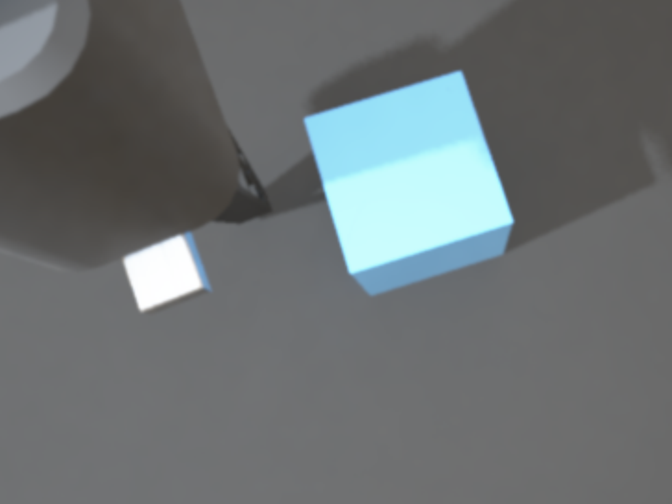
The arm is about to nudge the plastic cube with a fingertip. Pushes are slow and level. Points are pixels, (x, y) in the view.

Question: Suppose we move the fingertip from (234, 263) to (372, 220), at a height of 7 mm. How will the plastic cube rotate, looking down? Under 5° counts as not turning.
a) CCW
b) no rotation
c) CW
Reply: b
